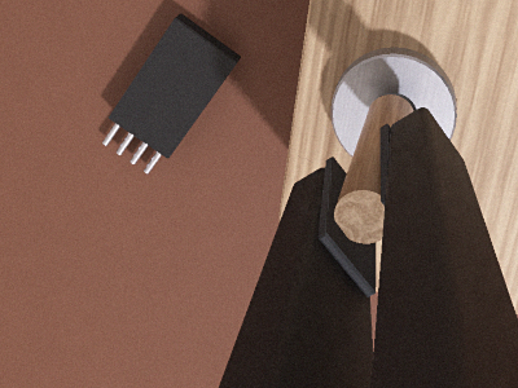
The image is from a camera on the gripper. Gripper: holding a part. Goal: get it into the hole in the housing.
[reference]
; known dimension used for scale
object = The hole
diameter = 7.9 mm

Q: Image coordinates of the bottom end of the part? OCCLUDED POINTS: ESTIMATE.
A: [391, 116]
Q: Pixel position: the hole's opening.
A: [393, 116]
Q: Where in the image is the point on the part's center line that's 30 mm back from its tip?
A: [368, 200]
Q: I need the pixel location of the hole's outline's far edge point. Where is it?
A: [390, 138]
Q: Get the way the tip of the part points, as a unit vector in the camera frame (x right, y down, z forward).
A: [0.11, -0.43, 0.90]
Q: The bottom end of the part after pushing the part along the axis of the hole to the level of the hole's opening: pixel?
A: [392, 107]
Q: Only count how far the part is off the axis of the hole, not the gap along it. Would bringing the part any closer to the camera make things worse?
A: Yes
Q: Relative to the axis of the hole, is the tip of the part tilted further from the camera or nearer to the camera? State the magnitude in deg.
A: Nearer, 2°
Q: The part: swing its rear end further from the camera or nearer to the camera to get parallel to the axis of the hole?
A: Nearer
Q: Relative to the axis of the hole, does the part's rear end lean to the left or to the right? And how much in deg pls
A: Left, 3°
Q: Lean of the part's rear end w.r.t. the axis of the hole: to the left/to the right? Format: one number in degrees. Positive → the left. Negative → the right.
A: 3
